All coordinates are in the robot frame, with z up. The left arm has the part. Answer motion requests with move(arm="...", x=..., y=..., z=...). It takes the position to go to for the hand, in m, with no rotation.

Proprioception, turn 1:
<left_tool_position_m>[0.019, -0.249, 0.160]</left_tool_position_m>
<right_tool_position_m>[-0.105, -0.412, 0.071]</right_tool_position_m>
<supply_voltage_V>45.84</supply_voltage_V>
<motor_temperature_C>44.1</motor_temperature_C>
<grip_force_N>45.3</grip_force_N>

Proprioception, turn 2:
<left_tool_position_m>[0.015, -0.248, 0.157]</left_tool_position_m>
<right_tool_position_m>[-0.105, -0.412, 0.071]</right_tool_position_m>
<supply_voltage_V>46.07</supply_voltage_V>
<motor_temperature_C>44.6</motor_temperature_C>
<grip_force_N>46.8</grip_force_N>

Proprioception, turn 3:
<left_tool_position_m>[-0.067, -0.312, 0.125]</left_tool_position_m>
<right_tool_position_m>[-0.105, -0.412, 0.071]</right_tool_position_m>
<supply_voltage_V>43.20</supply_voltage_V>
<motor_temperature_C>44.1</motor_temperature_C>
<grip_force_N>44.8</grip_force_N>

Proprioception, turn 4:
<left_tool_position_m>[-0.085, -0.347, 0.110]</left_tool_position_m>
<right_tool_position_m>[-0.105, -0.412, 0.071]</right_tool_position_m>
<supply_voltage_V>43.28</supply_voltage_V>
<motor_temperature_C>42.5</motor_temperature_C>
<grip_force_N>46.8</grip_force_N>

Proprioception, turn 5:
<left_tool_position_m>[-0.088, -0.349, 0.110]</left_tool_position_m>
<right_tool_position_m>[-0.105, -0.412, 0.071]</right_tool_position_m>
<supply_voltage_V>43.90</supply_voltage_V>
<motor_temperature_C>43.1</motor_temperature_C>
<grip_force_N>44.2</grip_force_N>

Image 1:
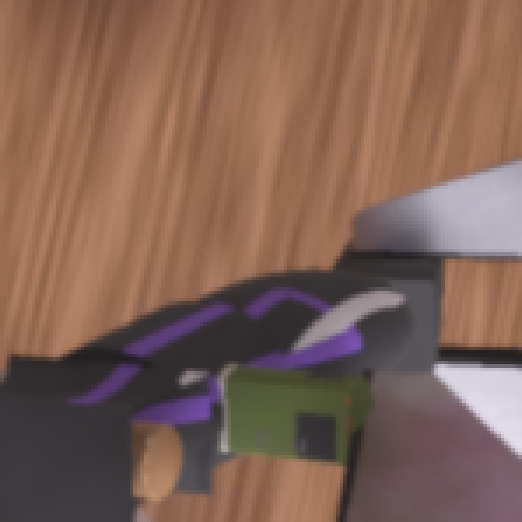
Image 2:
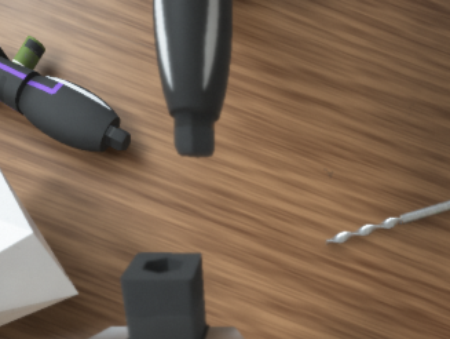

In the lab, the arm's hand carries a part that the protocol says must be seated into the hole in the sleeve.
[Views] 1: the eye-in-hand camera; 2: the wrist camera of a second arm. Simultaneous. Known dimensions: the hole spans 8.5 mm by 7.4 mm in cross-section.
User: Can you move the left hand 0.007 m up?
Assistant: move(arm="left", x=-0.088, y=-0.349, z=0.117)
